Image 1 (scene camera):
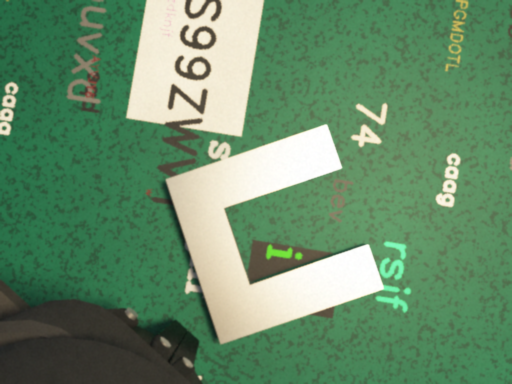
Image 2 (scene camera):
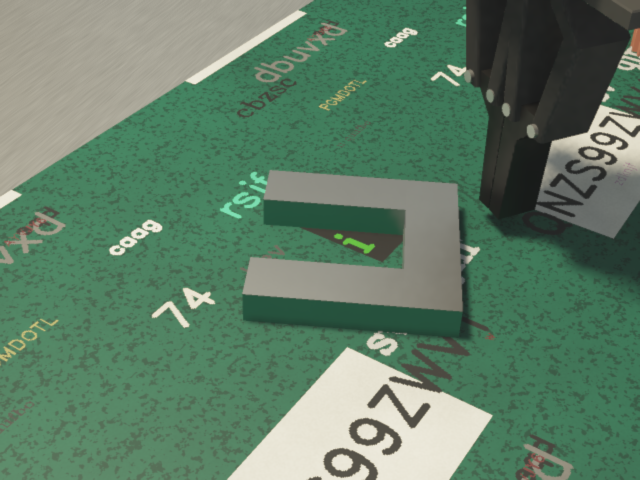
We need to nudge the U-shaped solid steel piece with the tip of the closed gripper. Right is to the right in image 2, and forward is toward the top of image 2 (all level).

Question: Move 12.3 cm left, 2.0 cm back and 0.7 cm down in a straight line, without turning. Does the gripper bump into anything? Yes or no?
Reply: Yes
